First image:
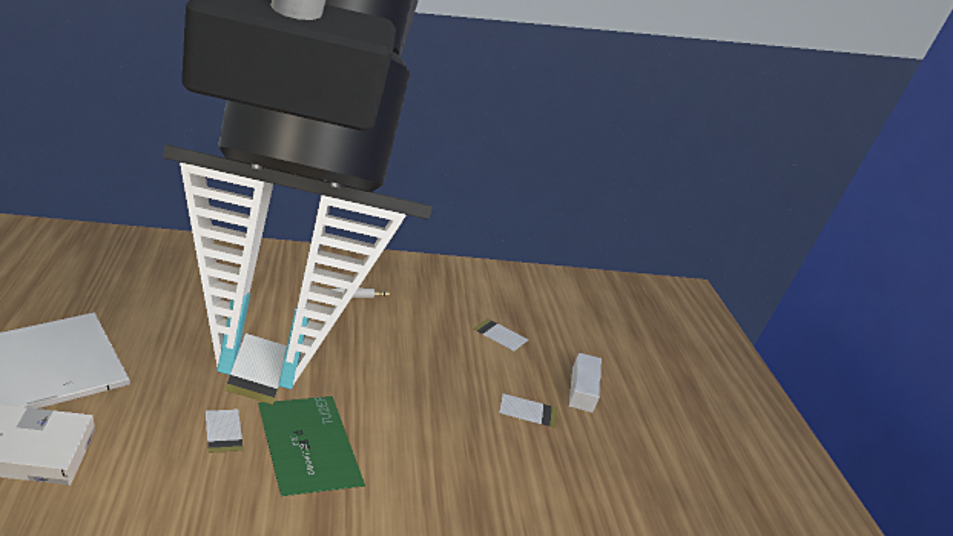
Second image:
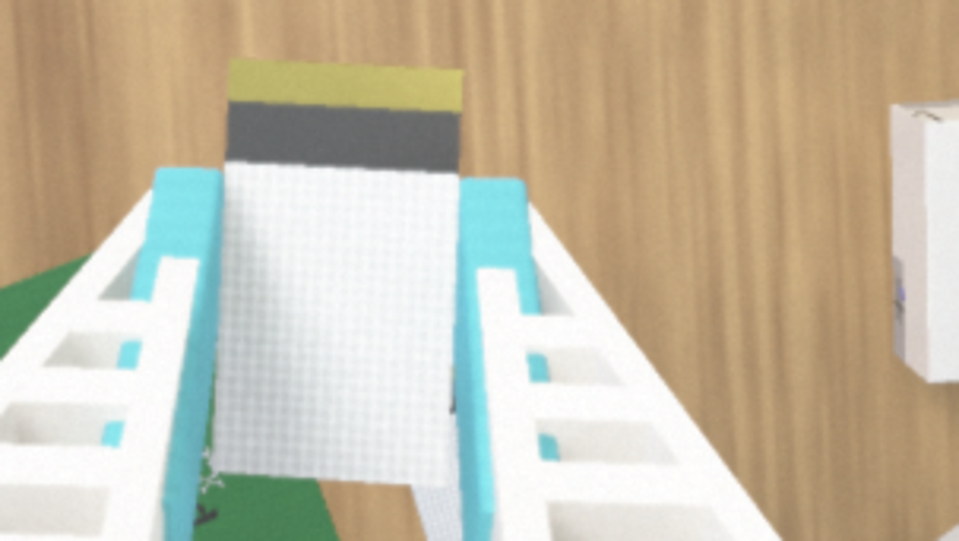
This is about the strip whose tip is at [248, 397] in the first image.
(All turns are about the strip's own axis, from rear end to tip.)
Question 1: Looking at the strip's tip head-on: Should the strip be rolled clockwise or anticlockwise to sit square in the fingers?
Anticlockwise
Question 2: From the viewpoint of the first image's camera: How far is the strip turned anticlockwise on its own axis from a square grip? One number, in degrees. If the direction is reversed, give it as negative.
-4.8
